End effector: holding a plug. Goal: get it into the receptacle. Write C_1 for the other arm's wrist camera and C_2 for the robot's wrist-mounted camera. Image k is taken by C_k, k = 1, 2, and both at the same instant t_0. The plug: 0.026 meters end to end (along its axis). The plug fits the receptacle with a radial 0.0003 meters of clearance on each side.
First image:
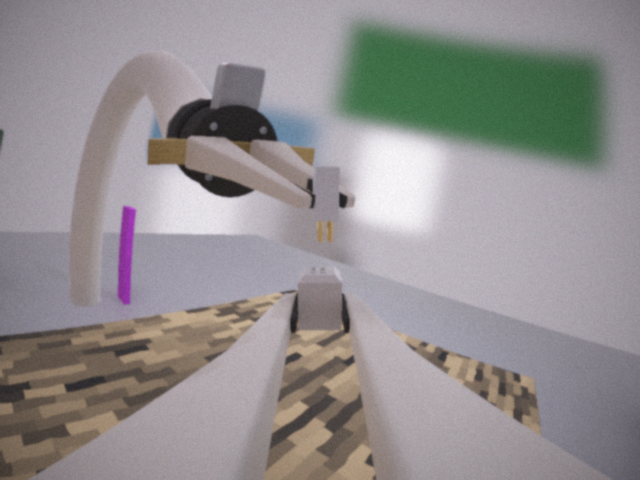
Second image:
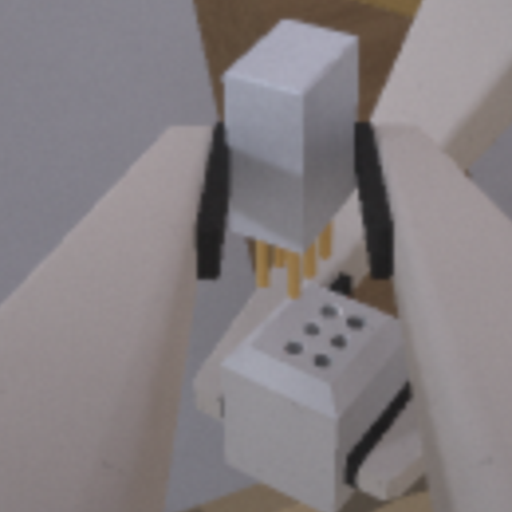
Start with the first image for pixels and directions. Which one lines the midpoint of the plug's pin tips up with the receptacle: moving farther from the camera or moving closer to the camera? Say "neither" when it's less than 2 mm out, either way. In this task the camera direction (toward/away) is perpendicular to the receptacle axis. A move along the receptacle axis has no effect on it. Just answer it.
closer
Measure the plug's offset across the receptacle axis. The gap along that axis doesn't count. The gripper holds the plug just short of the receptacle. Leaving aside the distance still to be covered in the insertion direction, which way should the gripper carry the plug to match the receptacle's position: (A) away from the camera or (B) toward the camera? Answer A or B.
B
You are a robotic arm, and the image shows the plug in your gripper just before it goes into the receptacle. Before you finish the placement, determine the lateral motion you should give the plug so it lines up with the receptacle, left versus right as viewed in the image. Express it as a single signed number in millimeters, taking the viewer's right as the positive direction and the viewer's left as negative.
-2.4 mm
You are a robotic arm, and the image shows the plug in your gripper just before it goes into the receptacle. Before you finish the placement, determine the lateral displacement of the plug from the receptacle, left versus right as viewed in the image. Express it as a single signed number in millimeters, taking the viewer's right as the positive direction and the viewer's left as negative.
+2.4 mm
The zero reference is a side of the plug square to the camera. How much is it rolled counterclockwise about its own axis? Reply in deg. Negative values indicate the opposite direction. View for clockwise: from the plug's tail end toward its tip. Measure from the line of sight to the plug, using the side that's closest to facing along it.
6
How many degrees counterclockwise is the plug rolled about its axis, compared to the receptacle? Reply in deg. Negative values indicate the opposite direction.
5
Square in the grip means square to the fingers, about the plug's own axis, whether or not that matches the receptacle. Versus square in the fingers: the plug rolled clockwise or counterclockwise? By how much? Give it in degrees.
clockwise, 28 deg
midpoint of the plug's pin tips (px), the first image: (324, 240)
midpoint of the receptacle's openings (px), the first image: (317, 270)
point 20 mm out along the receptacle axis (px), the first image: (317, 214)
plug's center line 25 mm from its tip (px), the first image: (325, 171)
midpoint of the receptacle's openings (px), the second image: (325, 334)
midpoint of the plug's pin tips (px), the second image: (294, 269)
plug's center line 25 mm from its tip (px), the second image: (292, 63)
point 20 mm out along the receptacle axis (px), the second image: (329, 191)
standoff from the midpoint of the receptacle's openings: 10.3 mm
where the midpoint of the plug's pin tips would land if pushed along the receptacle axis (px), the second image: (294, 339)
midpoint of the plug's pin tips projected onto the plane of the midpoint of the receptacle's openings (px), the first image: (324, 268)
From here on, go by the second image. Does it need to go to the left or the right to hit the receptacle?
right
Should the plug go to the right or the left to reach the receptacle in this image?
The right
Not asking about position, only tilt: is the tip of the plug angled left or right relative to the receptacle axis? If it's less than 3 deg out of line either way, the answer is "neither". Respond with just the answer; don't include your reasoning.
neither
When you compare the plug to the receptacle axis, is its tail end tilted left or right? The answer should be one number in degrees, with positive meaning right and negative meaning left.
-1
